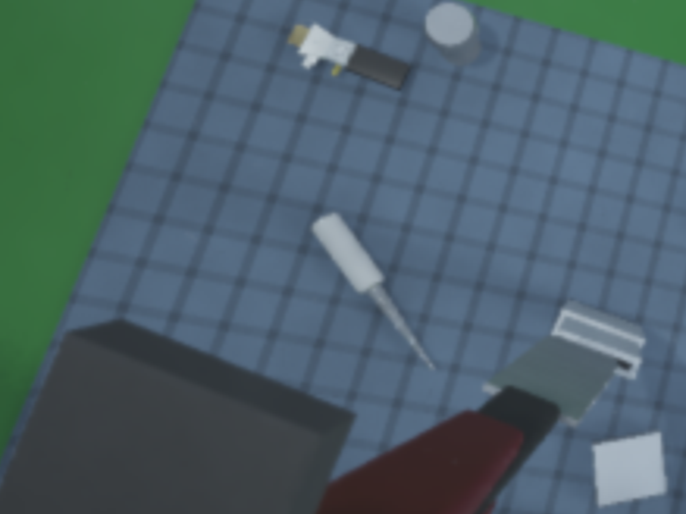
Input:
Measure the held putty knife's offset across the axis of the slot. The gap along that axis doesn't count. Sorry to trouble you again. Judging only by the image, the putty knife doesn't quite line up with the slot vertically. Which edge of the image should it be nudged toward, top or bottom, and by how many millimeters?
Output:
Bottom, 6.0 mm
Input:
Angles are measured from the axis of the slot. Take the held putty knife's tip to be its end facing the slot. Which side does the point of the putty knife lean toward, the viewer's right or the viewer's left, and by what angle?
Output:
The viewer's right, 11°
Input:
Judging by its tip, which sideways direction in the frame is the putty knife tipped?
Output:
Right
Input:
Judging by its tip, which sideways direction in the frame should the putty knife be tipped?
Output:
Left
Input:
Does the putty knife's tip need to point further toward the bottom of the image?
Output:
Yes
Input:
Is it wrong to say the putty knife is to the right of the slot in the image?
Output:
Yes
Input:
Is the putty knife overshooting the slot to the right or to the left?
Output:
left
